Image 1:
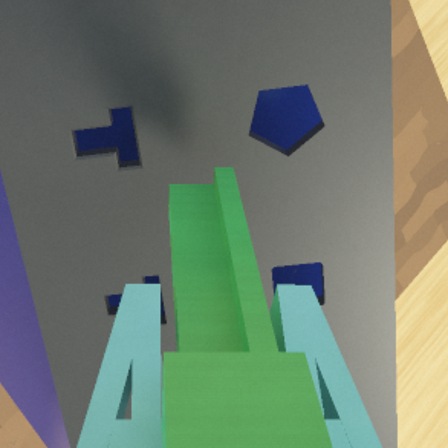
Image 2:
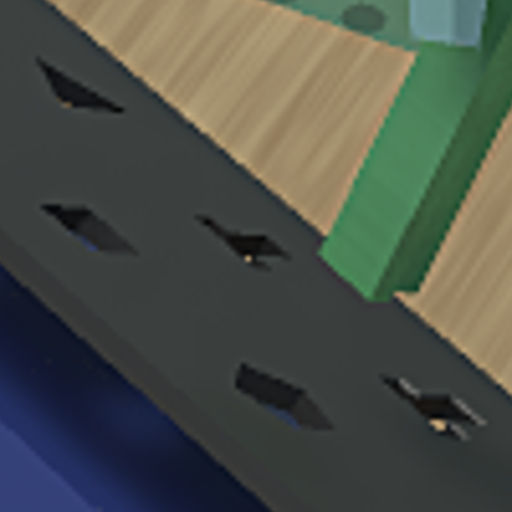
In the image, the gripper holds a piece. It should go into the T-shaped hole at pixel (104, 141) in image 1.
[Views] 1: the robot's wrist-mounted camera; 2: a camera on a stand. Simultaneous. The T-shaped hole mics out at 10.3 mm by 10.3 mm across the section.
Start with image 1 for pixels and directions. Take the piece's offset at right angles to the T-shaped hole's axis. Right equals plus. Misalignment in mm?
16.2 mm
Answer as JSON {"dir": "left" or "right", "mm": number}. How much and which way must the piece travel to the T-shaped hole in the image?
{"dir": "left", "mm": 16.2}
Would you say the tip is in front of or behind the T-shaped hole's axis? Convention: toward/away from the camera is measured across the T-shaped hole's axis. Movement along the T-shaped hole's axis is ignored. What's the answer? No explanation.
behind
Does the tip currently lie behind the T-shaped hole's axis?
yes
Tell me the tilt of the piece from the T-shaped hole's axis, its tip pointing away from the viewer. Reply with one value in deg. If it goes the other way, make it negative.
-1
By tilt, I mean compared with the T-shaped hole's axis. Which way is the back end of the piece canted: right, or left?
It's canted right.
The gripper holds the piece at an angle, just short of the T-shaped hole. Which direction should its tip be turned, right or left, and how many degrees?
Right, 4 degrees
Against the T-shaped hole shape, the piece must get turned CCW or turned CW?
CCW
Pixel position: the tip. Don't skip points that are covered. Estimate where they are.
[200, 195]
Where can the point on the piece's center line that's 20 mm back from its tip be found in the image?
[210, 266]
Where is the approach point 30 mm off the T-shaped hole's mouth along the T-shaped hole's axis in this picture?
[78, 225]
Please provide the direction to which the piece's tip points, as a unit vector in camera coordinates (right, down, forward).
[-0.02, -0.45, 0.89]
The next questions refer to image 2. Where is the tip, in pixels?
[374, 281]
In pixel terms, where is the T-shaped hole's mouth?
[441, 408]
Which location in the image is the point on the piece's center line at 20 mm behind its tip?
[456, 120]
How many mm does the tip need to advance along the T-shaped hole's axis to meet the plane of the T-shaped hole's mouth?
11.4 mm
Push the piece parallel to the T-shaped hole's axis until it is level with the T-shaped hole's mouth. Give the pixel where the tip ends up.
[322, 369]
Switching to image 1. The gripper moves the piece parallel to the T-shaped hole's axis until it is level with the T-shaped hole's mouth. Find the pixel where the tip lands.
[199, 166]
